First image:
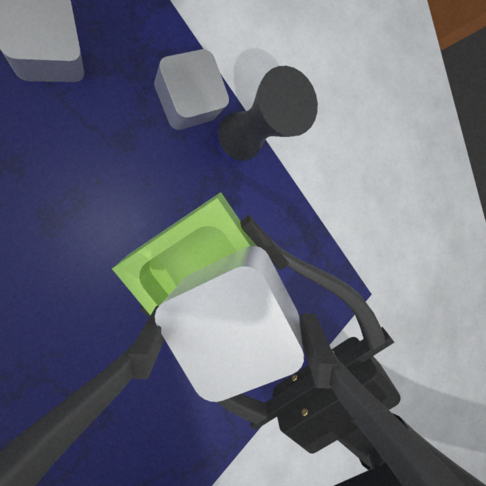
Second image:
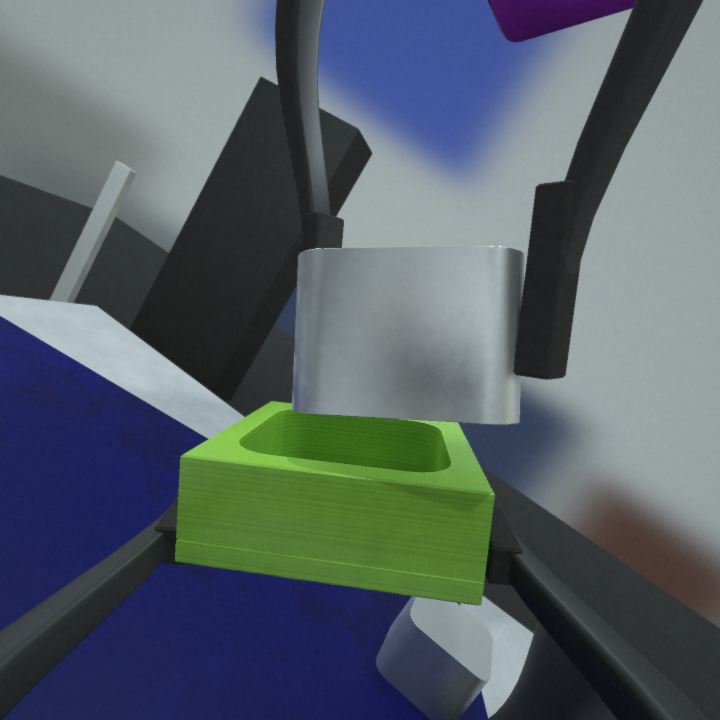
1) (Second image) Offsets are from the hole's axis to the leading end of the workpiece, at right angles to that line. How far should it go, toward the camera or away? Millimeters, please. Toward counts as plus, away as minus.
-14.6 mm
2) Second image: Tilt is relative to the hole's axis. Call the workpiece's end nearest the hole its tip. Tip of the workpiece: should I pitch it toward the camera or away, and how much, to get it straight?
Away, 7°
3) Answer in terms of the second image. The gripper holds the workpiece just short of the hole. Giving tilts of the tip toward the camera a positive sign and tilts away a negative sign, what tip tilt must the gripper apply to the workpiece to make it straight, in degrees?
-7°
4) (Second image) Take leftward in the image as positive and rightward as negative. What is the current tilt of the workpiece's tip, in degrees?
-3°
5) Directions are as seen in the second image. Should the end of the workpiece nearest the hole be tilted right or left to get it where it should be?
left
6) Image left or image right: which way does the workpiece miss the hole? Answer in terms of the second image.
Image right
